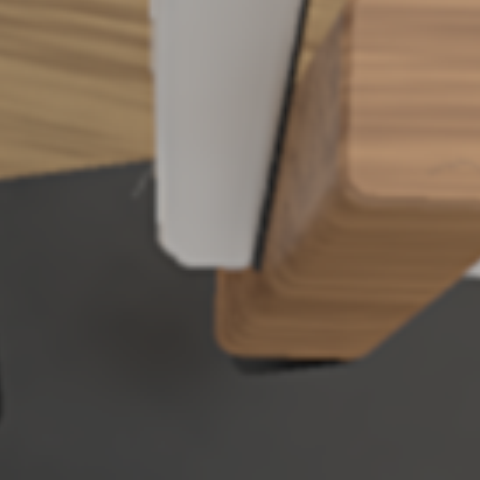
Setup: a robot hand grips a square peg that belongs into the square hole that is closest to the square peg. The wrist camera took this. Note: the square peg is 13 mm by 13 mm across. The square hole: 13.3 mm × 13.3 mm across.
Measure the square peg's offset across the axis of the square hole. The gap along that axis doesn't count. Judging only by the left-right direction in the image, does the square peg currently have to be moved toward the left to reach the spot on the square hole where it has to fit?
No
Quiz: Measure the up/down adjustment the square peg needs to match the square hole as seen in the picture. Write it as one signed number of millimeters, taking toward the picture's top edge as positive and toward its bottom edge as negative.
+1.1 mm
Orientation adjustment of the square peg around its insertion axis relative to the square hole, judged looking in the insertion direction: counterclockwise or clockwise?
counterclockwise
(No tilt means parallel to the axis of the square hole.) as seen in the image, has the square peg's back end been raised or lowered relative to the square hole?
it's been raised.
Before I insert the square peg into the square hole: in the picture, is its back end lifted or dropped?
Lifted
